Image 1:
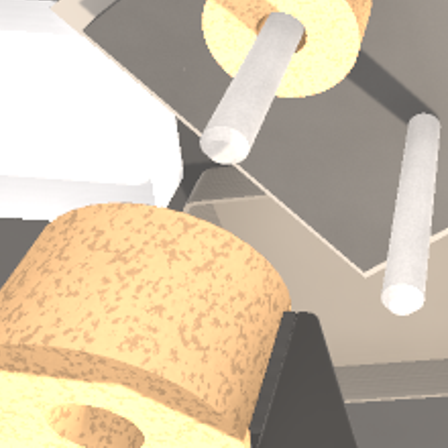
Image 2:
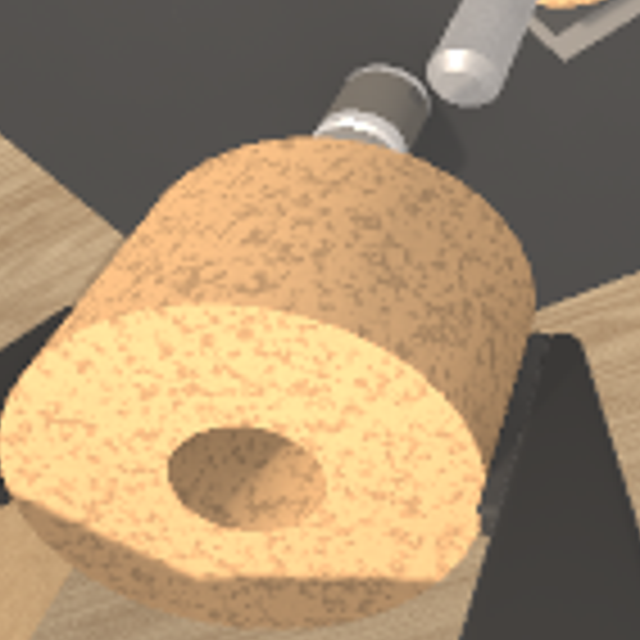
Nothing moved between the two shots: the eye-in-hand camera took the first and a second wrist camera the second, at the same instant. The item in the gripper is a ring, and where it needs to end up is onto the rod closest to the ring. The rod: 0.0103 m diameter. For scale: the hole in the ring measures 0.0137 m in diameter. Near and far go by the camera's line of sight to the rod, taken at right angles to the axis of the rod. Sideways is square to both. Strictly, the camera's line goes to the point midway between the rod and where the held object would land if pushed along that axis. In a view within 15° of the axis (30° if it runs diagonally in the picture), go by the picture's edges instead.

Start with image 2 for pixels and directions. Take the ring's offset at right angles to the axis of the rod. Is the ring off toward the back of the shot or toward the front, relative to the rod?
Toward the back
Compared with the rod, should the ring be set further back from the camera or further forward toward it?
Further forward
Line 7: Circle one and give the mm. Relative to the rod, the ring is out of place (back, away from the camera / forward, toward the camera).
Back, away from the camera, 1 mm
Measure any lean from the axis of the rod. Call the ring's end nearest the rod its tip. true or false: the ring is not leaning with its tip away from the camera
false
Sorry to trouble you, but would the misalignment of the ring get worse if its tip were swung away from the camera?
Yes
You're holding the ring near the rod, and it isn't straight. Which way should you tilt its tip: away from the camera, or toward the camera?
toward
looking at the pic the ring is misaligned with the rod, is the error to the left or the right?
to the left
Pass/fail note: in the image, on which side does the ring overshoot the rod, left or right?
Left
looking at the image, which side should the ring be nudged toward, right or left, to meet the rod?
right
